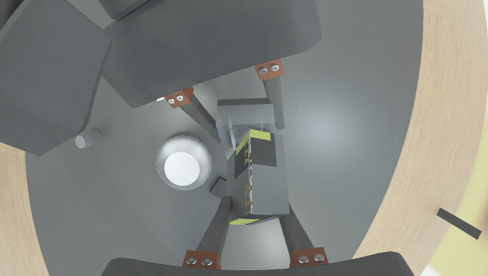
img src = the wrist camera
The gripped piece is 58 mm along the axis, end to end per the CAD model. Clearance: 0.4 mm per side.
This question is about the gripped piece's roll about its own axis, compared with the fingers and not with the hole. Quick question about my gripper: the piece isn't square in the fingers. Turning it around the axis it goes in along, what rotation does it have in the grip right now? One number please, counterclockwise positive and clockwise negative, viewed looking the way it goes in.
-23°
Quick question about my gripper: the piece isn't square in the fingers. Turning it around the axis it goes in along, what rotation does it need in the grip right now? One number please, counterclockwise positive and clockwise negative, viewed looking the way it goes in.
23°
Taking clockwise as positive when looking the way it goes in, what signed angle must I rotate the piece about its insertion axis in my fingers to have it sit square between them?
-23°
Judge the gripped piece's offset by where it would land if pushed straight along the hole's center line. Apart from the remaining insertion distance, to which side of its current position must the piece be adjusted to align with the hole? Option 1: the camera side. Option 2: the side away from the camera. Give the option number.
2
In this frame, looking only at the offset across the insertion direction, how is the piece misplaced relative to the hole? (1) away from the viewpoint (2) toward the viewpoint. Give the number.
2
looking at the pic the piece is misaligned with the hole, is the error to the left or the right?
to the right
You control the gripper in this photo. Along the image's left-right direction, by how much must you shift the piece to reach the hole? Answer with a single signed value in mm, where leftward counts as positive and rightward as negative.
+3.8 mm
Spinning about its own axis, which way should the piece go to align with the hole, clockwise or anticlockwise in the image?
It should go anticlockwise.
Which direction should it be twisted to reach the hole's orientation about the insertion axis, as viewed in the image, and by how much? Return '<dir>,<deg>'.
counterclockwise,23
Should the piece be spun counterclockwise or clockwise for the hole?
Counterclockwise
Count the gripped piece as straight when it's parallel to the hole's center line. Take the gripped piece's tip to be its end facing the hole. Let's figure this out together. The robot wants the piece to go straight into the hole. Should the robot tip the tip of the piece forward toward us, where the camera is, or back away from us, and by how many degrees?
Forward toward us, 2 degrees.
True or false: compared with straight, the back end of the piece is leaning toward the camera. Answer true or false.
true
